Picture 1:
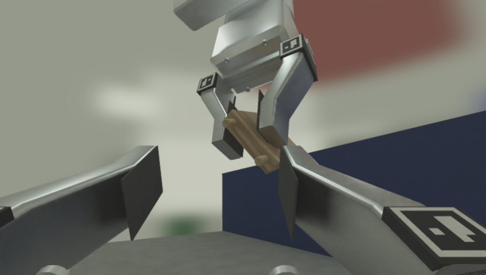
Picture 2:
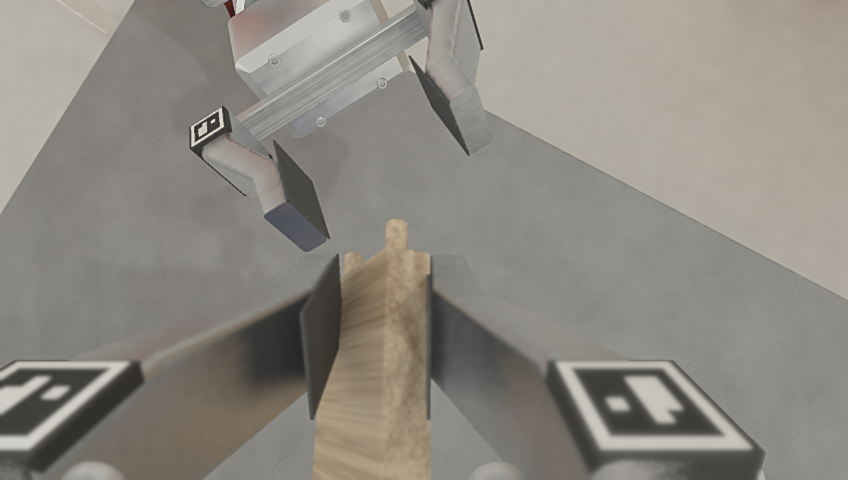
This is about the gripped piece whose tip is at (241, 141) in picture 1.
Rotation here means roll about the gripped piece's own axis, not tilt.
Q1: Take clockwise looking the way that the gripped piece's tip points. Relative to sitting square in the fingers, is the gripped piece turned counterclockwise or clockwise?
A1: clockwise
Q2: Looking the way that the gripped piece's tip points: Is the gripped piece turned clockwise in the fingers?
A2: yes
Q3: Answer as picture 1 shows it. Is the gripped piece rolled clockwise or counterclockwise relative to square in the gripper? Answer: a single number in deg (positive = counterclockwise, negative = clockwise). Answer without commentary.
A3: 29.6
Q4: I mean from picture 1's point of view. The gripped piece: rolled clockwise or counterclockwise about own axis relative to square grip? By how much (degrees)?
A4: counterclockwise, 29.6°
